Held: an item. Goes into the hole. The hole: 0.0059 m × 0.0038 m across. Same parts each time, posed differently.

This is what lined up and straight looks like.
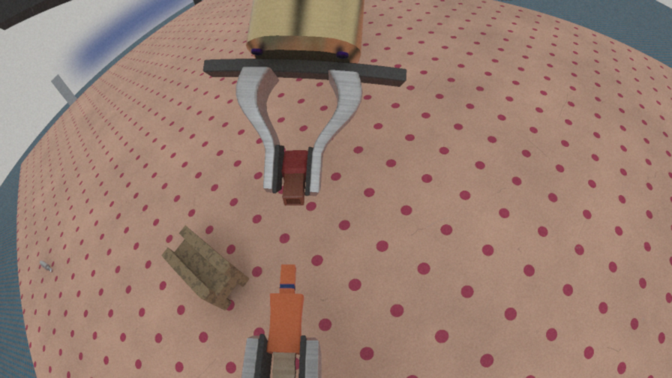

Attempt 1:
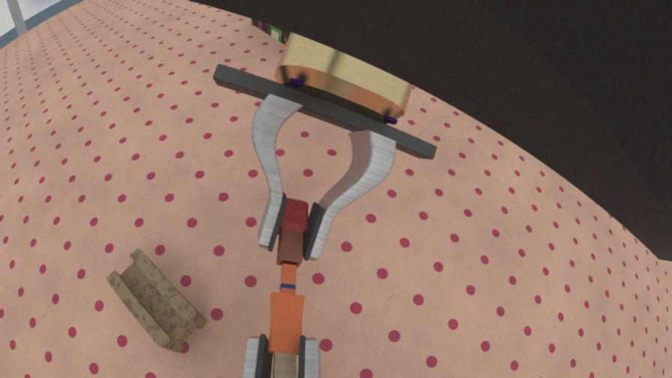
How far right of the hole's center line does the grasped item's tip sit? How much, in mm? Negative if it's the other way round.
0.0

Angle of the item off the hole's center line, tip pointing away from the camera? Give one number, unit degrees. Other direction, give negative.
0

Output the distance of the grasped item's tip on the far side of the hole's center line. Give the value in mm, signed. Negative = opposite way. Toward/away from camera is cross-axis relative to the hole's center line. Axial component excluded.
0.1

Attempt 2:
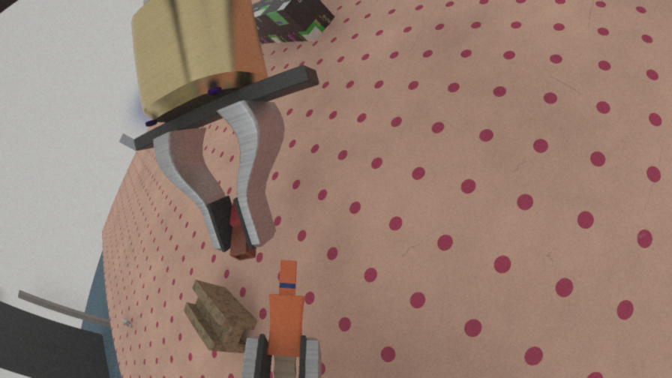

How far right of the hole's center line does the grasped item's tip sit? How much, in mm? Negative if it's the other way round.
17.0

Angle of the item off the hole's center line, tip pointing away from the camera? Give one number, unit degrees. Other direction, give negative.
-16

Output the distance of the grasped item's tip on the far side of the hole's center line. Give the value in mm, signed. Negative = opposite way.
-17.1

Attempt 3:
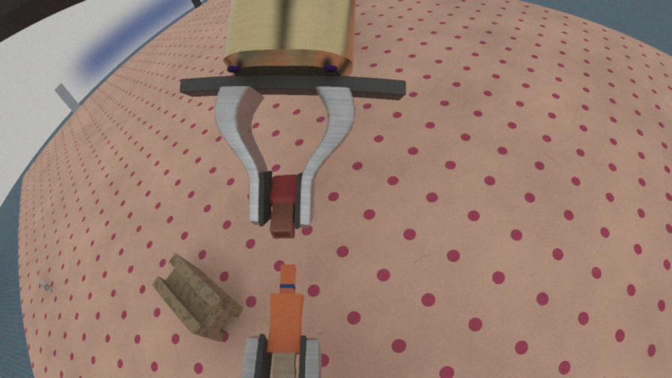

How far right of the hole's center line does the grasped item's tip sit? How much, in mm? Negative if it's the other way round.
3.2

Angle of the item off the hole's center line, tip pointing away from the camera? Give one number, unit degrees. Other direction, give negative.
0

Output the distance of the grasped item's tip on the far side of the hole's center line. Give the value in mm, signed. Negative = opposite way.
2.2

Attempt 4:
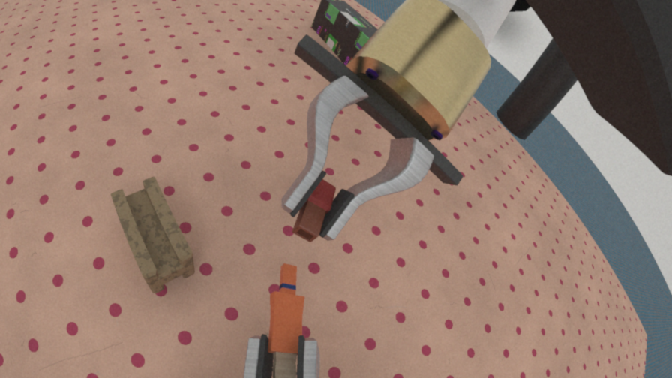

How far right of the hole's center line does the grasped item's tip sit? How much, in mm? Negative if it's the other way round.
-2.0

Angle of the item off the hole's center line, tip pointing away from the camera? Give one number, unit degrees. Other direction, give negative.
-4

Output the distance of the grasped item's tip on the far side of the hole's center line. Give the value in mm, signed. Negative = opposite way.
5.4

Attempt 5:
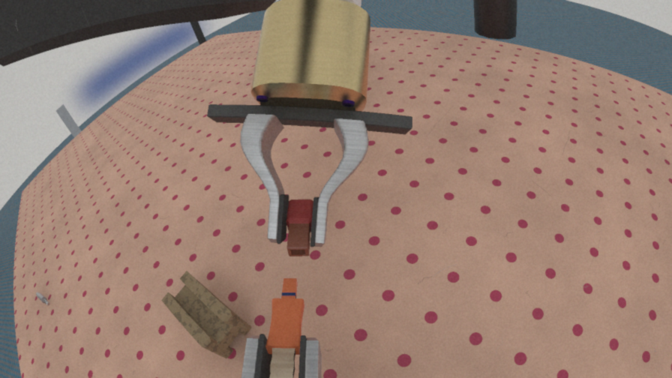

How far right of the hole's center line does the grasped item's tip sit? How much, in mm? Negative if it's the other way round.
-2.2

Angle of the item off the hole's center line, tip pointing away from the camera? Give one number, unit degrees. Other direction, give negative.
15

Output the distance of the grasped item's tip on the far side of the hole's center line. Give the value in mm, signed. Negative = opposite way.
3.7

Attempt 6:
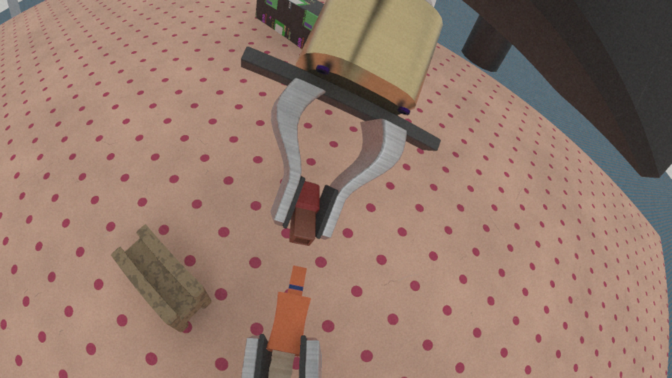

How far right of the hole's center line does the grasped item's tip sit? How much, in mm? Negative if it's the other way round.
-0.4

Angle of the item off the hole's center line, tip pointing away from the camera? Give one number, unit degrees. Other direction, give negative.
3

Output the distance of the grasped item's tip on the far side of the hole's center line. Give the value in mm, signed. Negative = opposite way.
1.5

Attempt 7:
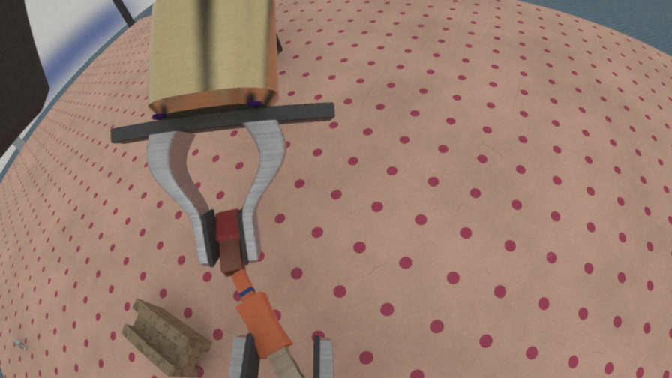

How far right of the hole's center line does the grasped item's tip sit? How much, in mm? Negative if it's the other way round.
1.8

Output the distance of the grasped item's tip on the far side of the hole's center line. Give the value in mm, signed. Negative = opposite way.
-4.3
